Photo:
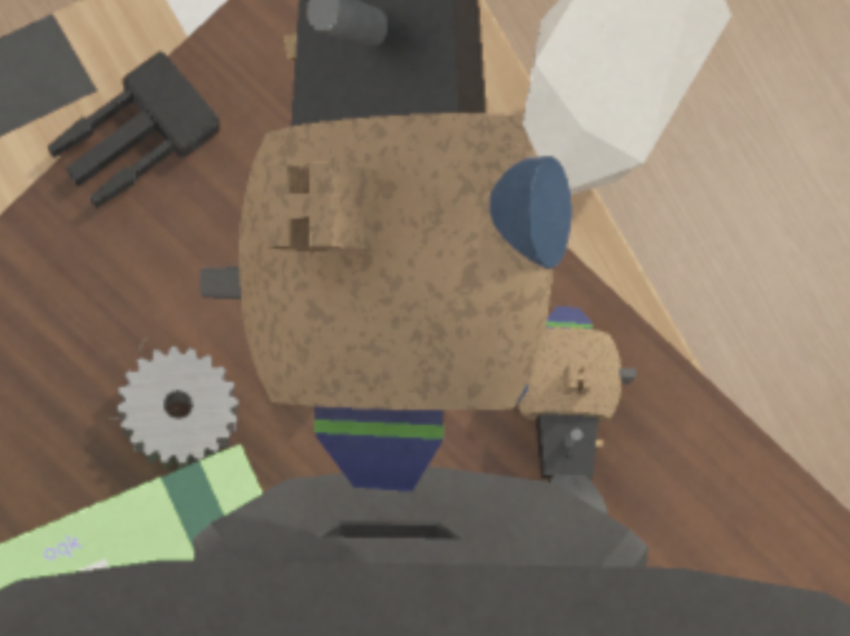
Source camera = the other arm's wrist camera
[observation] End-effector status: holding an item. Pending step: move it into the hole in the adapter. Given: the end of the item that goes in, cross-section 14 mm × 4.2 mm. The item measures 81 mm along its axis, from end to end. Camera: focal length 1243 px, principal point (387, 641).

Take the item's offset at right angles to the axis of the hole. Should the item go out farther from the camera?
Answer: Yes
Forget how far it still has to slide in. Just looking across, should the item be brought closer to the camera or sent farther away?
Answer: farther away
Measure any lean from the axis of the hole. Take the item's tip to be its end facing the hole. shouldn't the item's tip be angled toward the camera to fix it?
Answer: no
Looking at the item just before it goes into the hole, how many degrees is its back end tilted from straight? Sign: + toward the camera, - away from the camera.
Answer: -10°
